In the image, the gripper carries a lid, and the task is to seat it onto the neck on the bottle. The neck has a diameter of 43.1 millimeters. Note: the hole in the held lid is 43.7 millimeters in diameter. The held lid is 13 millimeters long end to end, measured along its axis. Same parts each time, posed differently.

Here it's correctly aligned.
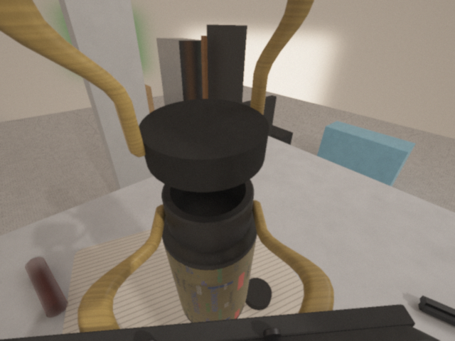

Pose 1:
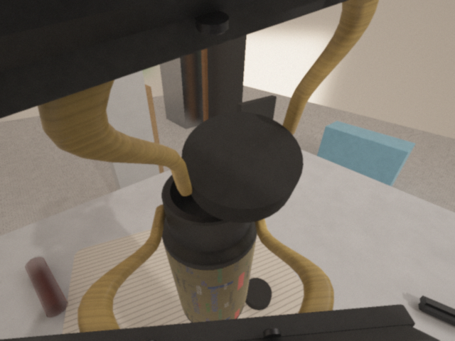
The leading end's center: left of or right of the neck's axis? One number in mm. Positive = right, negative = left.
14
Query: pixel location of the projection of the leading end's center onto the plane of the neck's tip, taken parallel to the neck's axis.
(239, 186)
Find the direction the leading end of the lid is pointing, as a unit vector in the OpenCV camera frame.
[-0.01, 0.55, 0.83]

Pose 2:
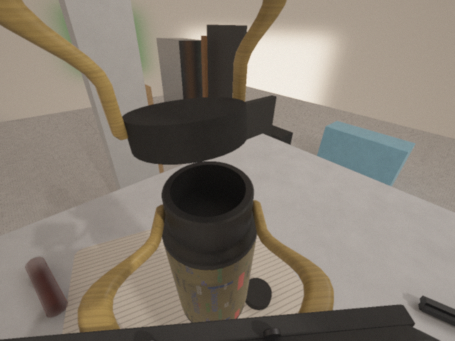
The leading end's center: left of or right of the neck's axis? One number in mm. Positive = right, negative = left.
-6
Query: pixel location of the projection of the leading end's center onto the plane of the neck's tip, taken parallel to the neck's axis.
(195, 179)
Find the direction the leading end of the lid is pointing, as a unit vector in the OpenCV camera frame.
[0.08, 0.88, 0.46]

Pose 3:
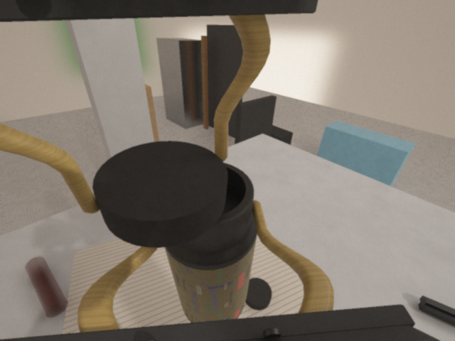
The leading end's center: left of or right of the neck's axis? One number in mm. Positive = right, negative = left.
-18
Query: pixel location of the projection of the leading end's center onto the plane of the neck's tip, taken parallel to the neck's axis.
(169, 205)
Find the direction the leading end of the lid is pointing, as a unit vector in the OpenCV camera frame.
[-0.08, 0.80, 0.59]
